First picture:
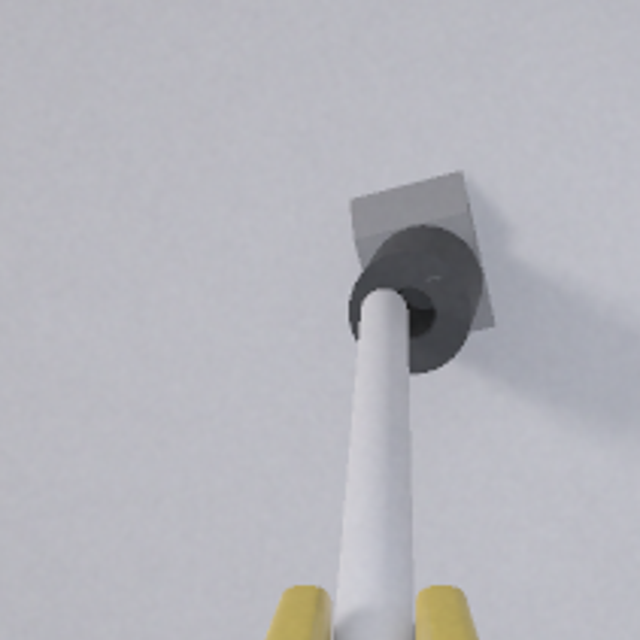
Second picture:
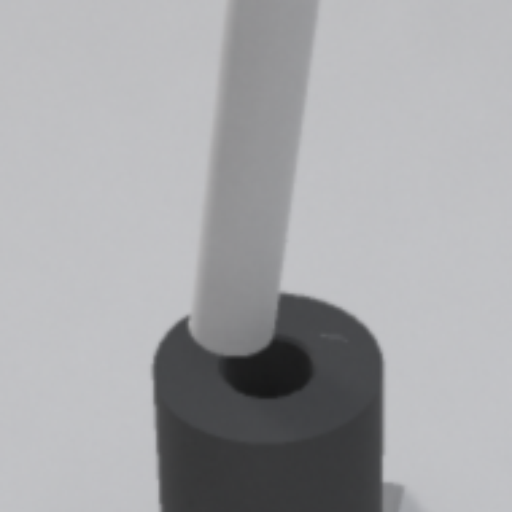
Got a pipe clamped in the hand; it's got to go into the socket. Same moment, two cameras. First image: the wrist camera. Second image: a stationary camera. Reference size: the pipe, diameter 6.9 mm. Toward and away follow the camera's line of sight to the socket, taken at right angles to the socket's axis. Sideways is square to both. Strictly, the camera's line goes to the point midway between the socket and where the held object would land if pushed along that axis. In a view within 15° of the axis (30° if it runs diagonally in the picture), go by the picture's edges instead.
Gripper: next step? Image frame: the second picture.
Swing the pipe's back end 6.6° left and 3.4° away from the camera, pivoting on its tip. Shift the pipe 2.9 mm right and 2.2 mm toward the camera. Then guide it straight in.
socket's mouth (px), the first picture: [409, 313]
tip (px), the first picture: [384, 312]
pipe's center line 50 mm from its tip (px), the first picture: [381, 414]
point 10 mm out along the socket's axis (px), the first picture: [401, 330]
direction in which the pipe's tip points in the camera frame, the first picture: [0.00, -0.43, 0.90]
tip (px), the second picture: [231, 326]
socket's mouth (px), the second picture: [267, 365]
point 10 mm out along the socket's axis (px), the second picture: [265, 269]
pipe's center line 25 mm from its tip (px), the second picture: [261, 85]
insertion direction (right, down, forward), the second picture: [0.05, 0.78, 0.63]
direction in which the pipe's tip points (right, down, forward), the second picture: [-0.06, 0.73, 0.68]
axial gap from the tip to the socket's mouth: 2.4 mm
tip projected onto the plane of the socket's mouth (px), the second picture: [232, 349]
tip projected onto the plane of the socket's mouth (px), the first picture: [386, 308]
